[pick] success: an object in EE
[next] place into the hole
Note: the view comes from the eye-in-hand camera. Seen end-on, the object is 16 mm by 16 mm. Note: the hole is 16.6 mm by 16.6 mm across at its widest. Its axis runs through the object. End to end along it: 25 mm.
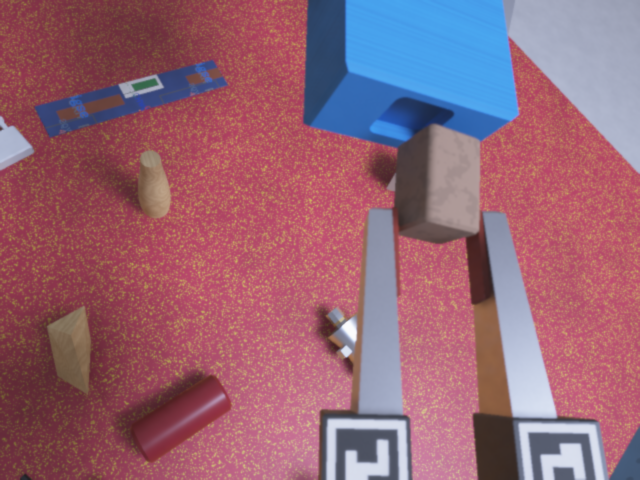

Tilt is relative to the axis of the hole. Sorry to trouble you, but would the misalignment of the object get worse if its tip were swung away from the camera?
No
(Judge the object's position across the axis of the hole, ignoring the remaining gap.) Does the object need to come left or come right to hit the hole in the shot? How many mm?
Left, 6.3 mm
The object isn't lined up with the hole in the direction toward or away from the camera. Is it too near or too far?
Too far
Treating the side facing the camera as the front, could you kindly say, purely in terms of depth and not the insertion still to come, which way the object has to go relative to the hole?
Toward the front
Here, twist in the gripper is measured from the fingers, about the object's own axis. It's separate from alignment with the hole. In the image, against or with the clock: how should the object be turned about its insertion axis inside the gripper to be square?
against the clock
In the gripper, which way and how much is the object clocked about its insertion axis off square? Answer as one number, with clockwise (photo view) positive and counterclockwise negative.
21.8°
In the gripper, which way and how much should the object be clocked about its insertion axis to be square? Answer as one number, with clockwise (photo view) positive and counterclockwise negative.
-21.8°
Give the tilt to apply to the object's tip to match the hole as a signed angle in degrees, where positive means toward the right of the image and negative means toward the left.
-5.6°
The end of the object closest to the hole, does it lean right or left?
It leans right.
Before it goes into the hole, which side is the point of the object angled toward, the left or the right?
It's angled toward the right.
